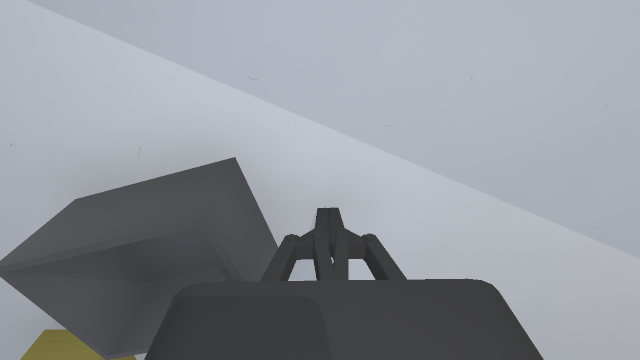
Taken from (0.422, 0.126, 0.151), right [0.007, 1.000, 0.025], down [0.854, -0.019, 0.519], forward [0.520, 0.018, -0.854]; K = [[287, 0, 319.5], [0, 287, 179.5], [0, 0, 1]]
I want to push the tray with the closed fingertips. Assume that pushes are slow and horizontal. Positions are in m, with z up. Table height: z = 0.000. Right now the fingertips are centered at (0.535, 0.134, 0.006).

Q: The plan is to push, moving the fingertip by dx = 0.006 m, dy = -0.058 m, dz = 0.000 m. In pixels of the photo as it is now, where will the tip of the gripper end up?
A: (237, 223)

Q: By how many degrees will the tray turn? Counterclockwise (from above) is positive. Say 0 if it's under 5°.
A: 0

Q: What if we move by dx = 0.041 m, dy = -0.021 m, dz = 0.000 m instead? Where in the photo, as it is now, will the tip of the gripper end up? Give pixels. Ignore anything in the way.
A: (298, 260)
